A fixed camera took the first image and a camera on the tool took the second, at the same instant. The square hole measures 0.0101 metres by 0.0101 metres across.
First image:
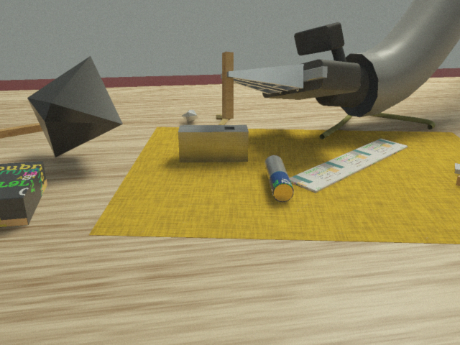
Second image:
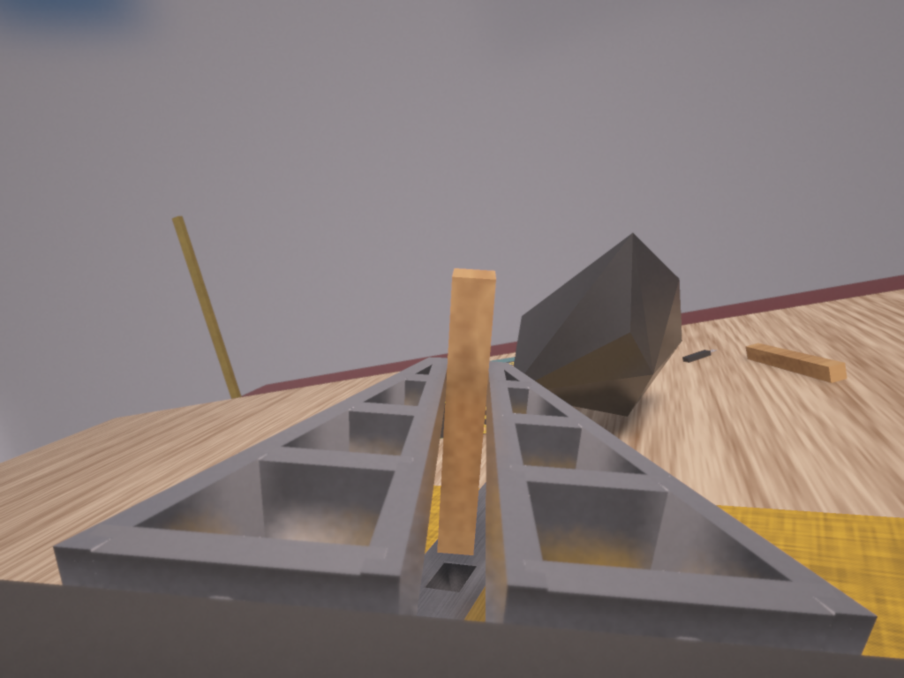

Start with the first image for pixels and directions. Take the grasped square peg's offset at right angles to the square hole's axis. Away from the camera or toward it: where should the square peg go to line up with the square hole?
Toward it
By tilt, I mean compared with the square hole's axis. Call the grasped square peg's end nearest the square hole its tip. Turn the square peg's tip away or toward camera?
away
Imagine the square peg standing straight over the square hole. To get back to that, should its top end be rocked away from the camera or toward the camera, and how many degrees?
Toward the camera, 20 degrees.
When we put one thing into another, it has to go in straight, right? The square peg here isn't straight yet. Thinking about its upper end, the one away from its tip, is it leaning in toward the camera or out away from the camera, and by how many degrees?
Out away from the camera, 20 degrees.
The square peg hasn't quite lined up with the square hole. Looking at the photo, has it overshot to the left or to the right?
It has overshot to the left.
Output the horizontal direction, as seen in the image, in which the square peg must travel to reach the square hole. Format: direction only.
right
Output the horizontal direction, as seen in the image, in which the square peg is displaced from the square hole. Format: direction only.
left
